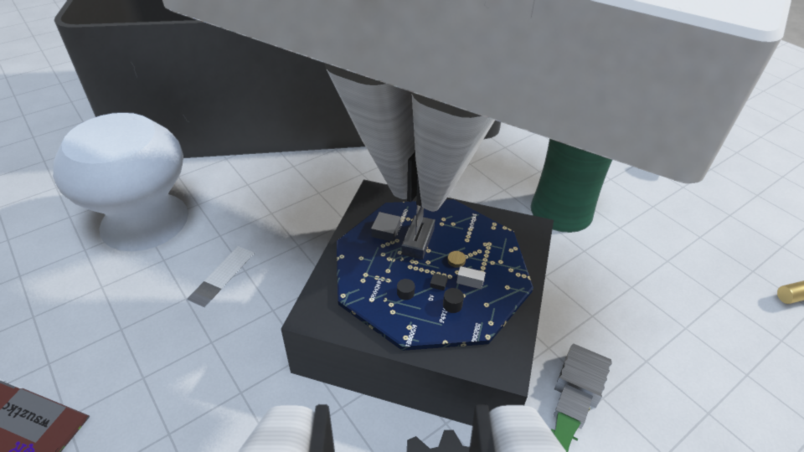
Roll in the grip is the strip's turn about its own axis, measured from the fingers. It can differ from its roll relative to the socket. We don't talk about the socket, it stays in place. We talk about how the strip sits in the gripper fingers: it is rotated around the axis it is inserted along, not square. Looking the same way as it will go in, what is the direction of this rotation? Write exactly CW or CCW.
CCW

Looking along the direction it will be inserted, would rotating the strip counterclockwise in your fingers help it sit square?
No

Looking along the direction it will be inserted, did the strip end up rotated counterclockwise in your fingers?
Yes
